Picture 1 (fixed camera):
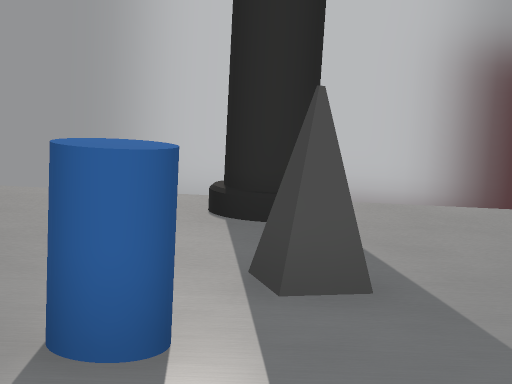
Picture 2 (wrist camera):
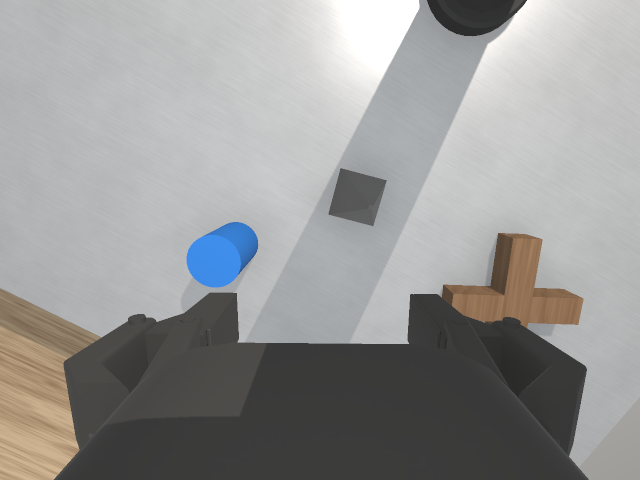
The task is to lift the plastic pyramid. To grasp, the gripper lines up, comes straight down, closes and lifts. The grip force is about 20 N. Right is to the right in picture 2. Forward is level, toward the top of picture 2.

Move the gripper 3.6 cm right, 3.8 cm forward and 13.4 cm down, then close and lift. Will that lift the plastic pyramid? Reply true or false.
true

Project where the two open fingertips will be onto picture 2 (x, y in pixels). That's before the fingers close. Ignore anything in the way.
(328, 194) and (414, 194)

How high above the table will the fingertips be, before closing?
7.9 cm

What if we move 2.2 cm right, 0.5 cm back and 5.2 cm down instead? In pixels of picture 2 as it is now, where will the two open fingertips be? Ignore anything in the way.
(303, 283) and (424, 284)

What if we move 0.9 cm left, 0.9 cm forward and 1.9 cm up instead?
(192, 314) and (396, 316)

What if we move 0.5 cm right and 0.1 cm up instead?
(251, 316) and (423, 318)

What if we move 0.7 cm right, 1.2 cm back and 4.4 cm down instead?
(274, 300) and (400, 301)
